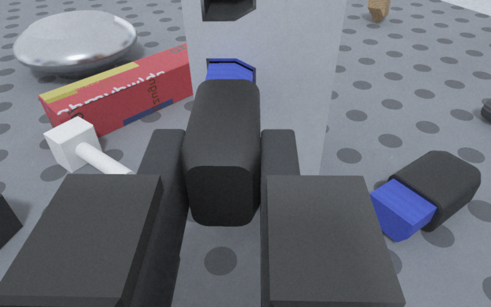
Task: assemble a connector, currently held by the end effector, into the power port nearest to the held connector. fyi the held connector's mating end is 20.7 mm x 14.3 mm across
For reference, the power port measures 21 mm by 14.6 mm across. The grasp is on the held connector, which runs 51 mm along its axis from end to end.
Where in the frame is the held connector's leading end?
(232, 90)
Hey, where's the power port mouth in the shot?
(232, 89)
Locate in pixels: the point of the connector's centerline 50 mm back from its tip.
(221, 195)
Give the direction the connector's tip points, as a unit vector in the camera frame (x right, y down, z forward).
[0.02, -0.64, 0.77]
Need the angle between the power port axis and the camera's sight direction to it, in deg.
29°
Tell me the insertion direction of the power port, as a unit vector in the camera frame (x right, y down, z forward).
[0.03, -0.64, 0.77]
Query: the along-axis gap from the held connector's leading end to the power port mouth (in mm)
1.0 mm
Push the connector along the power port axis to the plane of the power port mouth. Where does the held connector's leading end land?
(232, 89)
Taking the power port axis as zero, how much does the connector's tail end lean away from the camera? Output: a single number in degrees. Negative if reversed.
0
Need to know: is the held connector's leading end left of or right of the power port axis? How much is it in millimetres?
0.0 mm
